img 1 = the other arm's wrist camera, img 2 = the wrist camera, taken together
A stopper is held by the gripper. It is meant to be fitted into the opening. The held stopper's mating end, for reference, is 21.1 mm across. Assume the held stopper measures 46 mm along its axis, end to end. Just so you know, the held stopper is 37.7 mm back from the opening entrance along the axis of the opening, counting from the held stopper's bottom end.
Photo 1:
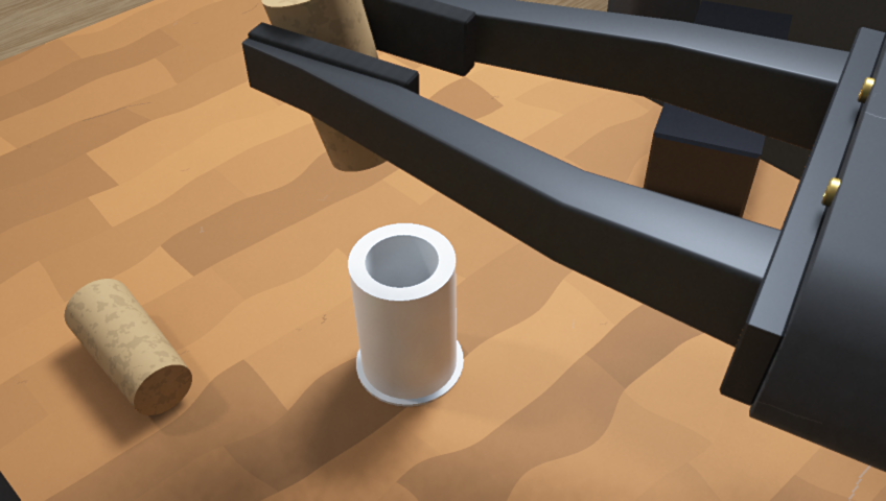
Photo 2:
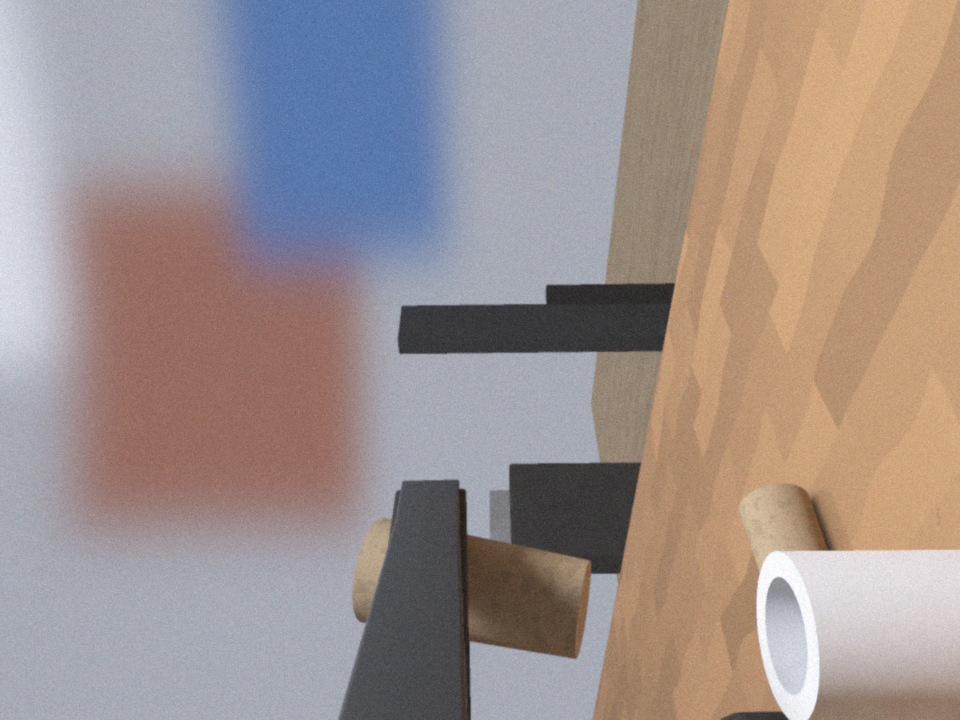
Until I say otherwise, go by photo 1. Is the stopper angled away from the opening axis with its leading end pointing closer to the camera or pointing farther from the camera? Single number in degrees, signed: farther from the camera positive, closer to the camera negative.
-9.9
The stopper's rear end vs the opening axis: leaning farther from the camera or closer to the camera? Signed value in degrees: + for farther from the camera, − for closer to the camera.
9.9
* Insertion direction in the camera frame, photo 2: [1.00, -0.01, -0.01]
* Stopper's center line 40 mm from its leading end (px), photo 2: [398, 574]
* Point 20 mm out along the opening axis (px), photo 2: [680, 635]
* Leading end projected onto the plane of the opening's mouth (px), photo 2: [770, 607]
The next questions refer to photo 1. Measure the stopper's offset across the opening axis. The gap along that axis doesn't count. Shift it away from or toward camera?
Toward
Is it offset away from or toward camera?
Away
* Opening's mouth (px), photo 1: [401, 260]
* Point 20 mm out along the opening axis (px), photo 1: [398, 209]
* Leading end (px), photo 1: [366, 151]
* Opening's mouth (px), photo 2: [784, 634]
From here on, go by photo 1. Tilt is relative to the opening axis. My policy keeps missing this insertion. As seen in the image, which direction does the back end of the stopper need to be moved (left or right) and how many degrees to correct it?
Right, 12.5 degrees
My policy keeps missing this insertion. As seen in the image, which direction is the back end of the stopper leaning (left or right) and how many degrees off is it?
Left, 12.5 degrees
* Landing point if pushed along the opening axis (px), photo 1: [377, 252]
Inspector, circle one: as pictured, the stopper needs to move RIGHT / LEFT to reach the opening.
Right
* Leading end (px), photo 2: [583, 609]
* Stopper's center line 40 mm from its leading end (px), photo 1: [315, 8]
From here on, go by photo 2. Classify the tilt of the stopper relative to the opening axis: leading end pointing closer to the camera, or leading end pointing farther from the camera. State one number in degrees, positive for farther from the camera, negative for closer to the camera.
-11.5
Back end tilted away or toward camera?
away
